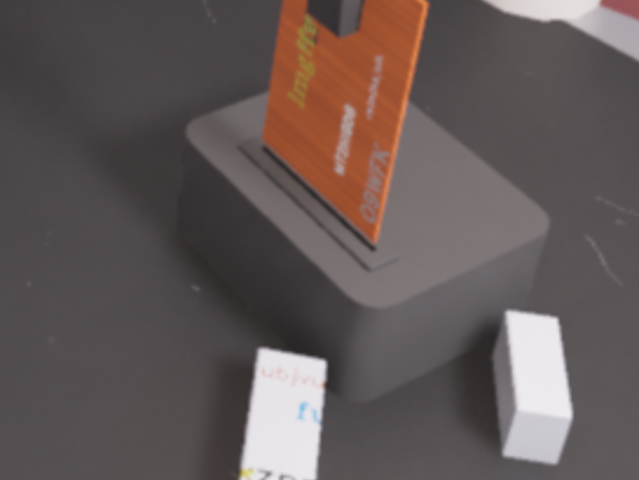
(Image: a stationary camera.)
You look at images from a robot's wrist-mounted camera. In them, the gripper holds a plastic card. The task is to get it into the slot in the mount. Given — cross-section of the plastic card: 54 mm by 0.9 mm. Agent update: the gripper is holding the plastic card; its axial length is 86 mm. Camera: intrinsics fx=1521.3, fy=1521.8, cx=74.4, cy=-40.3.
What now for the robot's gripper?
It's lined up and straight, so slide it straight in.
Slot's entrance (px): x=315, y=195
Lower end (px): x=316, y=189
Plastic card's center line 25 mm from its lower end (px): x=328, y=125
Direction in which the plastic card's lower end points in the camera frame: [-0.05, 0.84, 0.54]
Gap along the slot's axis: 2.8 mm
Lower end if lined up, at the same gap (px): x=316, y=189
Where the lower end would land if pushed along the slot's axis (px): x=315, y=195
